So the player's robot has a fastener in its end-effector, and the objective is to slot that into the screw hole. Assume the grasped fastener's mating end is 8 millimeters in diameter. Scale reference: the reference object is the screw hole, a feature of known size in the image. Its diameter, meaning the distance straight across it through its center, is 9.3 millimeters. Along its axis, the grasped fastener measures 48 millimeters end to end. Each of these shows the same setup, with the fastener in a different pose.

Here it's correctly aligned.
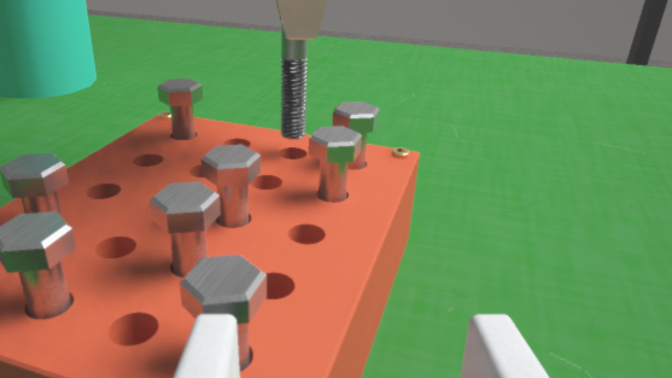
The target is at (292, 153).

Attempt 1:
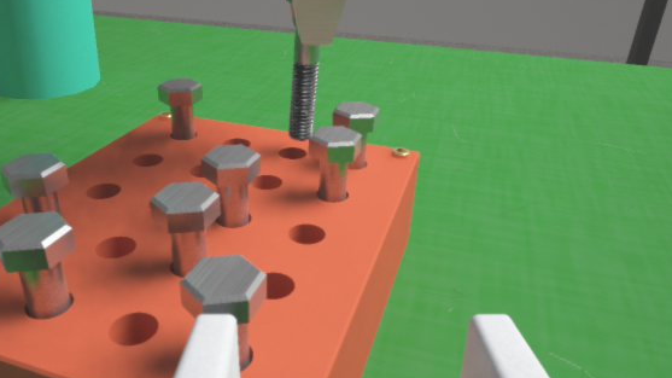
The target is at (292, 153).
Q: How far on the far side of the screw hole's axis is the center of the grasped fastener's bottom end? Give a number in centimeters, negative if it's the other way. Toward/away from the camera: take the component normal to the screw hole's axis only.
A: 0.22
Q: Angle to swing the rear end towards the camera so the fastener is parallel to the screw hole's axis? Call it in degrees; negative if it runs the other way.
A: -4
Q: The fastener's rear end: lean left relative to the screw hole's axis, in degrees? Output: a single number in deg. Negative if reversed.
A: -3
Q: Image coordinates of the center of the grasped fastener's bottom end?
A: (300, 135)
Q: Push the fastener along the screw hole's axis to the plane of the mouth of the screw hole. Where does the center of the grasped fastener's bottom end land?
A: (299, 150)
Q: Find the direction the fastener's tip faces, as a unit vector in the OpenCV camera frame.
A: [-0.07, 0.85, 0.53]

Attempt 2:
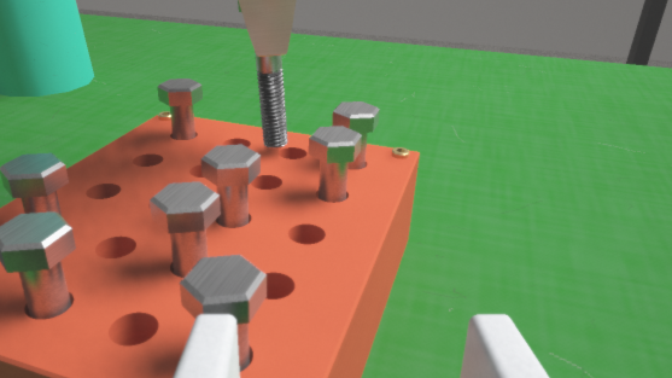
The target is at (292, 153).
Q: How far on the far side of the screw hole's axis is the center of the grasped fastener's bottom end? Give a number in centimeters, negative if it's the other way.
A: 0.06
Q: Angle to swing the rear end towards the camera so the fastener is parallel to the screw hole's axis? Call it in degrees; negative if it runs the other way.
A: -4
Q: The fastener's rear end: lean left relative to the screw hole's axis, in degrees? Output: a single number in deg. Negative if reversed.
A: 4
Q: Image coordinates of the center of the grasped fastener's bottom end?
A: (275, 143)
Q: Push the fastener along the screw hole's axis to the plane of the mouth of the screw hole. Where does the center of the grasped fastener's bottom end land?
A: (275, 152)
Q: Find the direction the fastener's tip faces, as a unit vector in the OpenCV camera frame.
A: [0.05, 0.84, 0.54]

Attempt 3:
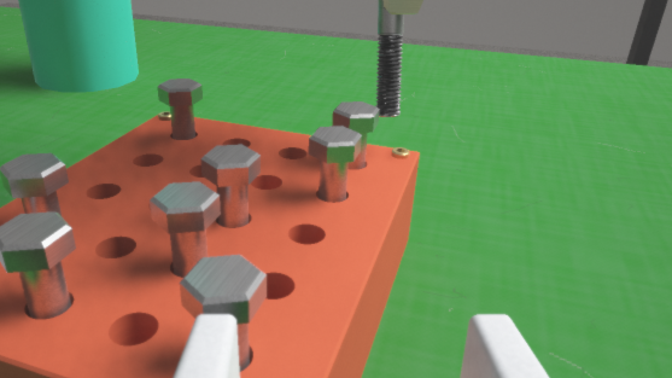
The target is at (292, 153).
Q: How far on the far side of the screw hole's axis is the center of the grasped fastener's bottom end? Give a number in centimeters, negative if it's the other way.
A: 0.55
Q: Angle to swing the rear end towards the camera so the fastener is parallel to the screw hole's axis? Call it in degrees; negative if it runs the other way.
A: 8
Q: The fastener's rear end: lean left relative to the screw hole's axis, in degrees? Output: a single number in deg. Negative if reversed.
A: 3
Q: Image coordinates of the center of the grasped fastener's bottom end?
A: (387, 114)
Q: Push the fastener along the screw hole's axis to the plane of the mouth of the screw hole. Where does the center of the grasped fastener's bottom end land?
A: (384, 151)
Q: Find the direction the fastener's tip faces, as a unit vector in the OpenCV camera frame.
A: [0.02, 0.94, 0.35]

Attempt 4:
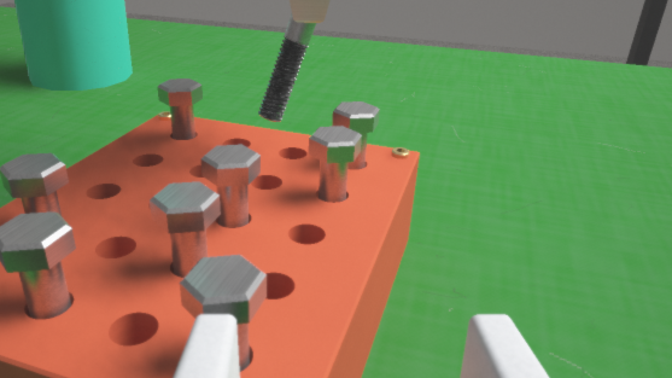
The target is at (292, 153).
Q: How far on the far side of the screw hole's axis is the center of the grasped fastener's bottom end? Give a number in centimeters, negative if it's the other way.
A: 0.03
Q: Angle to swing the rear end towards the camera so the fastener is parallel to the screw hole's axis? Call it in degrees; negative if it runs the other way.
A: 3
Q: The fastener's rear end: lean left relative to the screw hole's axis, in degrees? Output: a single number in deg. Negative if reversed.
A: -19
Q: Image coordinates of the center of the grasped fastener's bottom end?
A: (269, 117)
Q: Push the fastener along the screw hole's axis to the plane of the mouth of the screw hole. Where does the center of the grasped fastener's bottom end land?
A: (269, 152)
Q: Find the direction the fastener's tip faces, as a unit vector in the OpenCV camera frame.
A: [-0.34, 0.86, 0.39]

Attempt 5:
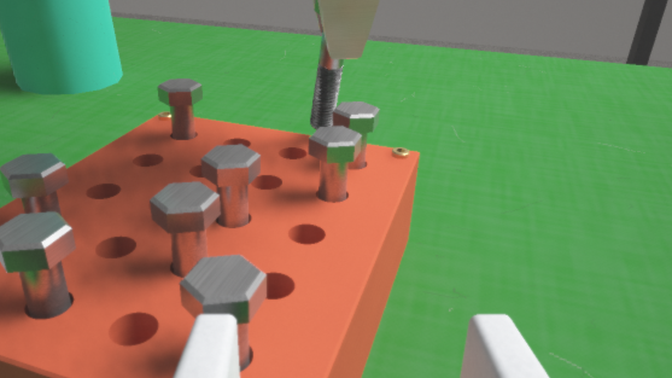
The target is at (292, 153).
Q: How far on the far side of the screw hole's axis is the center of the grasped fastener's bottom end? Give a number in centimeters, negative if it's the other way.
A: 1.31
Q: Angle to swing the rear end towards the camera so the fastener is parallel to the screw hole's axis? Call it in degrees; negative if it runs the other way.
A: -20
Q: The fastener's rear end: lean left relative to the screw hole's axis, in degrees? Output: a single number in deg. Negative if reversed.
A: -5
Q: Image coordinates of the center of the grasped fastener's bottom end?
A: (321, 123)
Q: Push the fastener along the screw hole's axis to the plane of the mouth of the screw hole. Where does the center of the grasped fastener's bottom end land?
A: (320, 138)
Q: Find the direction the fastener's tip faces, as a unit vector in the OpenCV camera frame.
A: [-0.09, 0.66, 0.74]

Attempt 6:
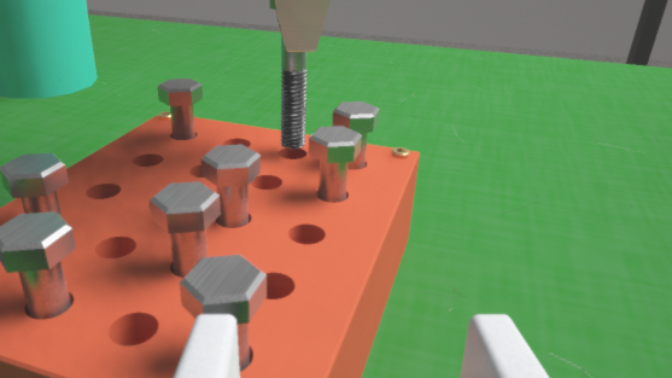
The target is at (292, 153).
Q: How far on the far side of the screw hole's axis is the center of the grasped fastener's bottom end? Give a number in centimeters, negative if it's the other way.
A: 0.00
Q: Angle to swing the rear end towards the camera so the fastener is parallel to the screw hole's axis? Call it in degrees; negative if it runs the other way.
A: 0
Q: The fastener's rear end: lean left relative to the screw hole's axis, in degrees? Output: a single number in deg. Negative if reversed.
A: 0
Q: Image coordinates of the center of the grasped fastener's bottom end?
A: (292, 144)
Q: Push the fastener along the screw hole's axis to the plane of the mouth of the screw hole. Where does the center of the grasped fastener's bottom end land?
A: (292, 153)
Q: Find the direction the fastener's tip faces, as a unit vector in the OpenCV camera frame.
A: [-0.02, 0.88, 0.48]
